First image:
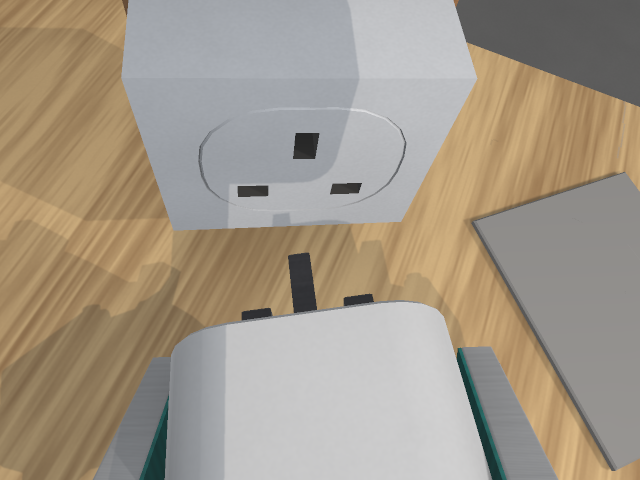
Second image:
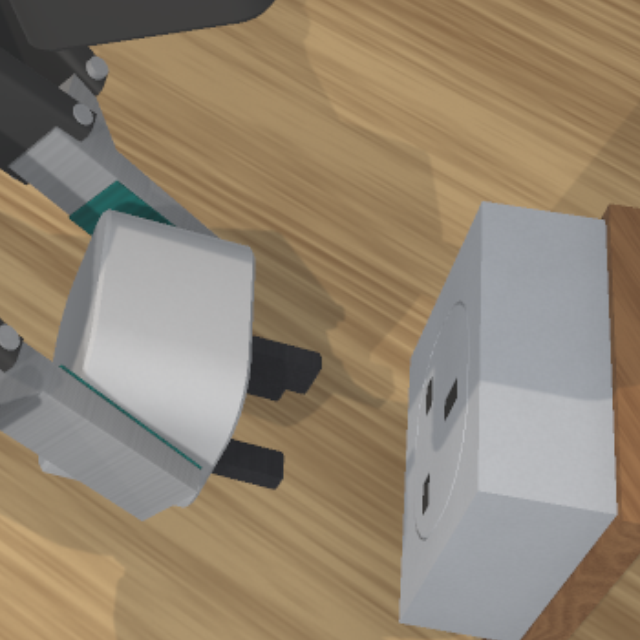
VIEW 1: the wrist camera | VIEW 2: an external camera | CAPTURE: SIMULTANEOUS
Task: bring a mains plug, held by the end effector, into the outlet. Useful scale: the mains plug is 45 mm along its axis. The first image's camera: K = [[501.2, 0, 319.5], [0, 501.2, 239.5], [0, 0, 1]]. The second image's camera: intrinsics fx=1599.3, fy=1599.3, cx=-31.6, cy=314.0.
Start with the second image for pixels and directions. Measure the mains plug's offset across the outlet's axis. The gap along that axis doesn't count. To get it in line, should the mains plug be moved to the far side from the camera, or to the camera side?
To the camera side, 4 mm.

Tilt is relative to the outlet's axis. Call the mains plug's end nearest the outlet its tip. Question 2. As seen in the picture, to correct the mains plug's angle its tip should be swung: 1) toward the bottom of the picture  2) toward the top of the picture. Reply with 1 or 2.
2

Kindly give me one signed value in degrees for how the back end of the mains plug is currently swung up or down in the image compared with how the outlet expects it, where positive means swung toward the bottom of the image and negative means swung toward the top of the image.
-5°

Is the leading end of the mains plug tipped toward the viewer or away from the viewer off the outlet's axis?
Away

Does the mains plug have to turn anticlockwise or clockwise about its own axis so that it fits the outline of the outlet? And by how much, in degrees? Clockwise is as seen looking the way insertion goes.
Clockwise, 8°

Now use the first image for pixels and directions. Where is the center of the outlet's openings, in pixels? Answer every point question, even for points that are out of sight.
(303, 167)

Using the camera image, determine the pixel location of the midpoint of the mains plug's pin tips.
(303, 283)

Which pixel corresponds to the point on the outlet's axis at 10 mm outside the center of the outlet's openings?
(307, 206)

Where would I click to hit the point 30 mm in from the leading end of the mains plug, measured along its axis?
(322, 436)

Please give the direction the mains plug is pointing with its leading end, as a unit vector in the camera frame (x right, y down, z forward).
[-0.12, -0.81, 0.58]

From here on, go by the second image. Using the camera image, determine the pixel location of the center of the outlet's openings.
(440, 420)

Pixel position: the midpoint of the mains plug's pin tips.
(299, 398)

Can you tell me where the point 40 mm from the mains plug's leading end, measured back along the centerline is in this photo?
(99, 345)

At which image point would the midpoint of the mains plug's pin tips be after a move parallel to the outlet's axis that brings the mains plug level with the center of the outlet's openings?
(435, 420)

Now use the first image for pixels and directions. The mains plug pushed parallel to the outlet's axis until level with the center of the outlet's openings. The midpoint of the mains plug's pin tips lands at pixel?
(294, 175)

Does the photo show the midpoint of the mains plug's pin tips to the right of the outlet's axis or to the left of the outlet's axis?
Left

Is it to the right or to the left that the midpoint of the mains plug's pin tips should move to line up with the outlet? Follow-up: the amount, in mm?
Right, 2 mm

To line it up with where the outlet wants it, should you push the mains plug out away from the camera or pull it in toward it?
Pull in

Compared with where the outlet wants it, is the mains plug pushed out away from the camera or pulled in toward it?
Pushed out
